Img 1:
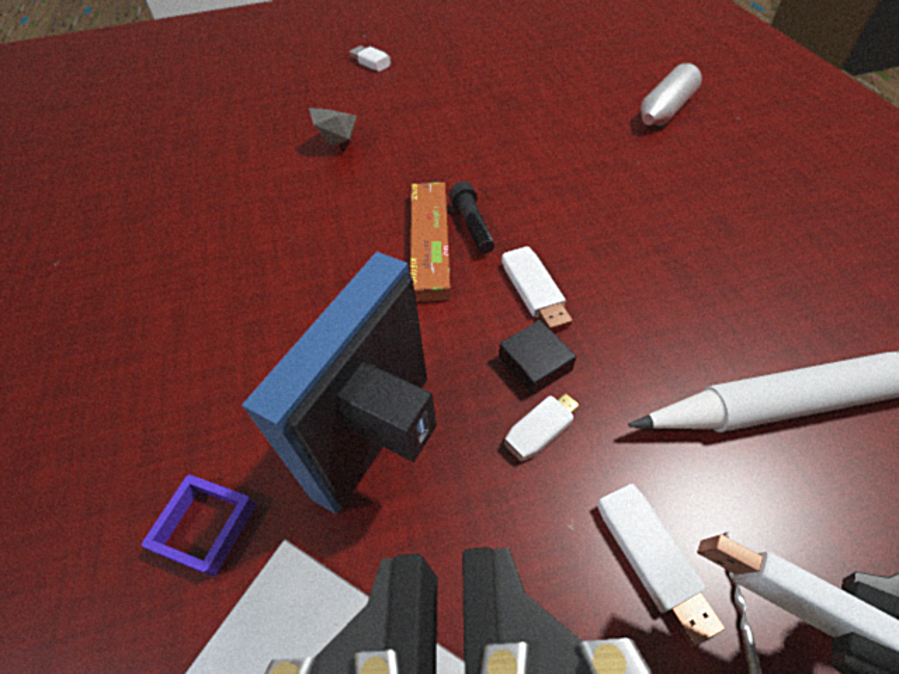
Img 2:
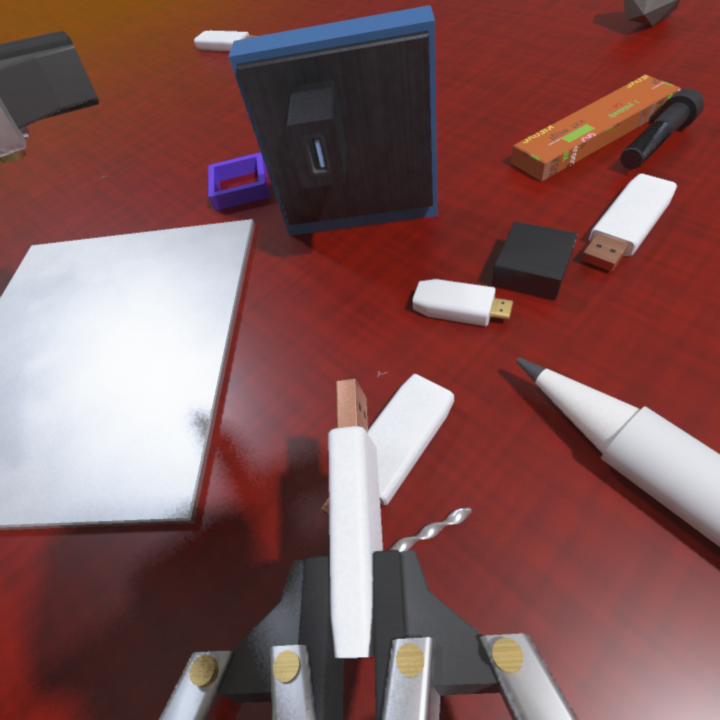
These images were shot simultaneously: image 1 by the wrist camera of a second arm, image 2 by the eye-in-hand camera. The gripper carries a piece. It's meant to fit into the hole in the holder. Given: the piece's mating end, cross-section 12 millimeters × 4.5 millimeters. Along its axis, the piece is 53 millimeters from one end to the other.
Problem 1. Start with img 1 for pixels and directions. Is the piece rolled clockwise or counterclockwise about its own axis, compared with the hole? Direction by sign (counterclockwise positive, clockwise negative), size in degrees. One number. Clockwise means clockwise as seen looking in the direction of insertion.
5
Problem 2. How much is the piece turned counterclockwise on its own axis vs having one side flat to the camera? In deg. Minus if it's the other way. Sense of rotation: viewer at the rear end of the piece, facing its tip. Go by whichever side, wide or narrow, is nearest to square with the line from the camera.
-20
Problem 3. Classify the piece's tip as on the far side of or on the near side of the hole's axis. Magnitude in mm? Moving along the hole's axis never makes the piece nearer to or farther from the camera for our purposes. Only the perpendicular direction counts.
far side, 10.2 mm
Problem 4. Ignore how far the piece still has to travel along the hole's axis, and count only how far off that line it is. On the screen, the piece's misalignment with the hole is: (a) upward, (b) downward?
(a) upward
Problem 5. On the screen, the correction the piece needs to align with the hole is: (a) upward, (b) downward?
(b) downward
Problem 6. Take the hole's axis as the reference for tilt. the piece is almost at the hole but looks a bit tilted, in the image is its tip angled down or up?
its tip is angled up.
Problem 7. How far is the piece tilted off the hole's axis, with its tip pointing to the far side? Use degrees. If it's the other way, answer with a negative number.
-8
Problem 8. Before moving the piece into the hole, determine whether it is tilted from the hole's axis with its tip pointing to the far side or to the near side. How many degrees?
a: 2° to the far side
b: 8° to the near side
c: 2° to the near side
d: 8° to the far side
b
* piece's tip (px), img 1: x=707, y=543
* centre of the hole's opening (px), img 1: x=422, y=428
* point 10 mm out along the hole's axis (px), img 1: x=450, y=442
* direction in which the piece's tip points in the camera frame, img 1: [-0.87, -0.45, 0.20]
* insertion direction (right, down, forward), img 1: [-0.87, -0.36, 0.32]
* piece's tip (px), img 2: x=351, y=389
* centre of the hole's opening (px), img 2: x=317, y=155
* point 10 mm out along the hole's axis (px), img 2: x=316, y=173
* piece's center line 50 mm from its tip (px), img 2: x=360, y=634
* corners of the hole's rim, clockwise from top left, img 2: x=305, y=139, x=320, y=136, x=328, y=171, x=314, y=173
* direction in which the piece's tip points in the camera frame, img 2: [-0.04, -0.89, 0.45]
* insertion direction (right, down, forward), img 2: [-0.02, -0.81, 0.58]
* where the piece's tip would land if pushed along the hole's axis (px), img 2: x=348, y=170
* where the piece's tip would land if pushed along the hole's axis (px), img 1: x=438, y=415
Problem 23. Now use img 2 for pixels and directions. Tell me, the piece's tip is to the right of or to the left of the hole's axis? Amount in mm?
right, 10.8 mm
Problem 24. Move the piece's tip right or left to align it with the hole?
left
